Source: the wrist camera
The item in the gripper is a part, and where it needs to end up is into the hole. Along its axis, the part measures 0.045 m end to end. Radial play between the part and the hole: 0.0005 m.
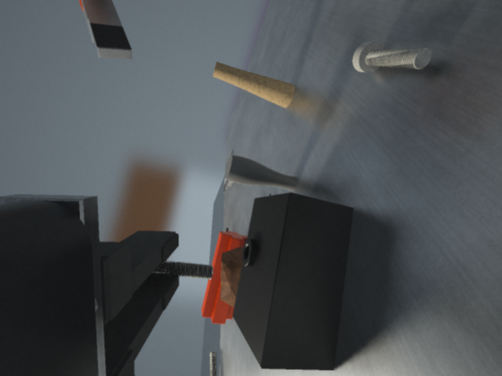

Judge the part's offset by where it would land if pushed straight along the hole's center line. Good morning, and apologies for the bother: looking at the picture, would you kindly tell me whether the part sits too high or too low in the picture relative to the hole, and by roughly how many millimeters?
Too low, by 14 mm

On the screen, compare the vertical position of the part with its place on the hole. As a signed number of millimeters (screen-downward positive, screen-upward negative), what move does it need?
-14 mm

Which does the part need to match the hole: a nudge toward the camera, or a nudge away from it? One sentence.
It needs a nudge away from the camera.

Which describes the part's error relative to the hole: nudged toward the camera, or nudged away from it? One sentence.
It's nudged toward the camera.

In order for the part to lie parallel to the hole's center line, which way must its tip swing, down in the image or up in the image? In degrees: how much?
Down, 1 degree

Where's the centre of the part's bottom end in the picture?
(211, 272)

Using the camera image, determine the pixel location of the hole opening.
(246, 251)

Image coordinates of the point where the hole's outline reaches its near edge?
(248, 251)

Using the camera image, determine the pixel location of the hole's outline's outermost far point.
(244, 251)

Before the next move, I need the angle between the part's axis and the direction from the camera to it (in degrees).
77 degrees

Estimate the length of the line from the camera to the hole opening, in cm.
15.4 cm

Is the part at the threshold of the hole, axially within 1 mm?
No

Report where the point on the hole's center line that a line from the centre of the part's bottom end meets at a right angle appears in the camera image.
(212, 246)

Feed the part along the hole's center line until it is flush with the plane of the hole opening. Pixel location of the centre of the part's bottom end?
(248, 277)
